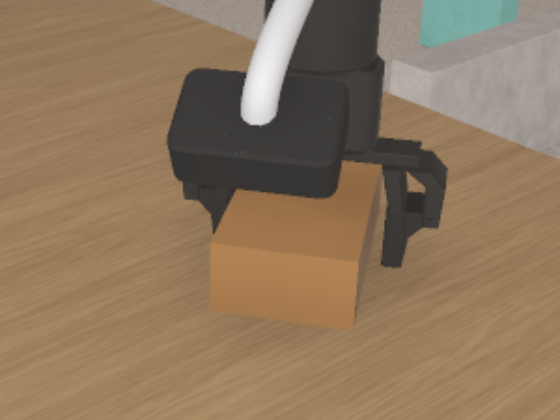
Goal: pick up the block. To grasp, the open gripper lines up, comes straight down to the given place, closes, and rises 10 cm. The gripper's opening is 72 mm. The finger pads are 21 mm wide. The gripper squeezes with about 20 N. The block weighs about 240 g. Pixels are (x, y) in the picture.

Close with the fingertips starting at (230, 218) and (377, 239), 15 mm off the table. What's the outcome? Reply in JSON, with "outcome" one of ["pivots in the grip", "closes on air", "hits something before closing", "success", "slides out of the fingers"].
{"outcome": "success"}
